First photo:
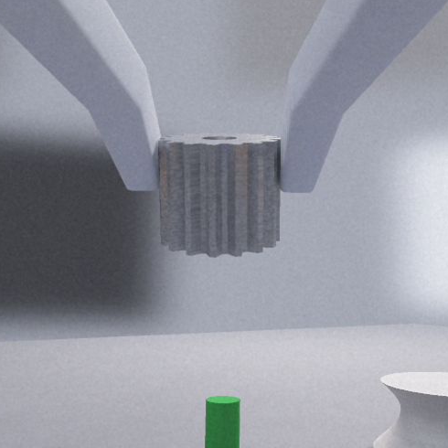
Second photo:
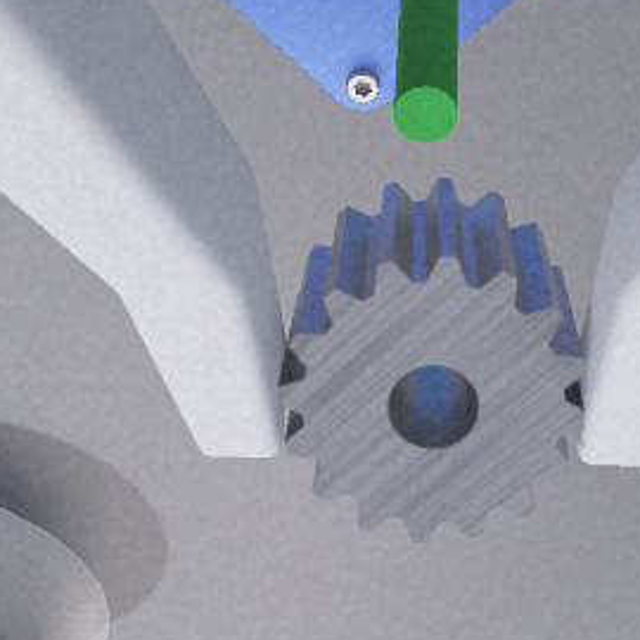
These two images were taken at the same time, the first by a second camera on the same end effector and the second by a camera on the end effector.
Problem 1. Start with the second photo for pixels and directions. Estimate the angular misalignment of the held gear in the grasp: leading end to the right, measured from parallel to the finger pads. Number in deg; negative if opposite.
-1

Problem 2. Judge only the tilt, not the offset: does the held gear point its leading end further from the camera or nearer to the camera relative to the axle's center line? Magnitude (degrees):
21° further

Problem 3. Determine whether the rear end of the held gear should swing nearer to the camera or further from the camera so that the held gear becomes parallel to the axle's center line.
Further
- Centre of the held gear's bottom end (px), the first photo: (220, 239)
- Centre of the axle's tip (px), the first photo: (223, 399)
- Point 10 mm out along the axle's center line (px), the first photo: (223, 352)
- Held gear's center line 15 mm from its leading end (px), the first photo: (219, 175)
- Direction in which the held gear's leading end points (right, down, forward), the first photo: [0.00, 0.98, 0.18]
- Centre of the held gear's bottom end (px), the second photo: (431, 311)
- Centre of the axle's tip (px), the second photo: (425, 115)
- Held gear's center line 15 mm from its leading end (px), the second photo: (432, 369)
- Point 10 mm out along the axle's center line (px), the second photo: (423, 166)
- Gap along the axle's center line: 36 mm
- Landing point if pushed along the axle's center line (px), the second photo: (436, 109)
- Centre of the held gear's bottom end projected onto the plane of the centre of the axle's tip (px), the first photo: (217, 400)

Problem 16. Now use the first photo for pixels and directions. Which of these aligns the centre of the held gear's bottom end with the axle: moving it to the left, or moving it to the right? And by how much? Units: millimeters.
1 mm right

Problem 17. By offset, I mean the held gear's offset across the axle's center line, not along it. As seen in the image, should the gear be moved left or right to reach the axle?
Right
